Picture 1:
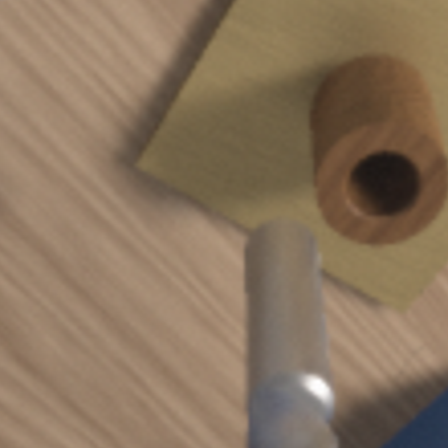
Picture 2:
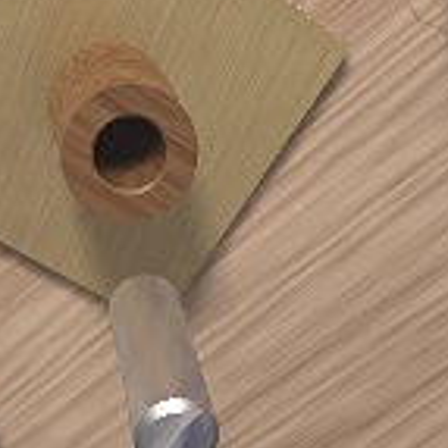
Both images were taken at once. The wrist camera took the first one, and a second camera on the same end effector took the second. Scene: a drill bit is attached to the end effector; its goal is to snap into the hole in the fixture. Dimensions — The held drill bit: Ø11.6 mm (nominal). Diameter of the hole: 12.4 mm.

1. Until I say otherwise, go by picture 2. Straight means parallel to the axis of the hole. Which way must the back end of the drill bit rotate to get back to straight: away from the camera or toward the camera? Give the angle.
Away from the camera, 2°
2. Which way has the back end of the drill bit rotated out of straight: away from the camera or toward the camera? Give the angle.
Toward the camera, 2°
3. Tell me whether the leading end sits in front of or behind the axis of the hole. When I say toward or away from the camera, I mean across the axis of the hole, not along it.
behind
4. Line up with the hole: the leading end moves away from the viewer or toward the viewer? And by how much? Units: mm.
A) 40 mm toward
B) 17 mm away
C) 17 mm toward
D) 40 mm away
C
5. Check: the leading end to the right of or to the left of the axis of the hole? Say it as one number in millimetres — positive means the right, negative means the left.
-7
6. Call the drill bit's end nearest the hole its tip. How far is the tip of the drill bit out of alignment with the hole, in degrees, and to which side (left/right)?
2 degrees, right
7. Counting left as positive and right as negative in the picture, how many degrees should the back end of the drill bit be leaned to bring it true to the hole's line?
-2°
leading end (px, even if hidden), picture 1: (281, 247)
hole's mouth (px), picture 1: (382, 186)
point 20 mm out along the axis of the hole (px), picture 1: (392, 250)
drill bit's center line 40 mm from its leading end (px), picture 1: (289, 399)
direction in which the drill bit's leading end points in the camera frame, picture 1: [-0.01, -0.68, 0.73]
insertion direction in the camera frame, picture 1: [0.00, -0.72, 0.70]
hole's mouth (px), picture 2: (130, 155)
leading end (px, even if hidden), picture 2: (143, 304)
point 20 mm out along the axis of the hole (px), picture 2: (148, 198)
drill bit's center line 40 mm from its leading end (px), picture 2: (175, 430)
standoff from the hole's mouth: 20 mm
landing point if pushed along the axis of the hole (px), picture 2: (127, 256)
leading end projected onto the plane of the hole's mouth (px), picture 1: (279, 184)
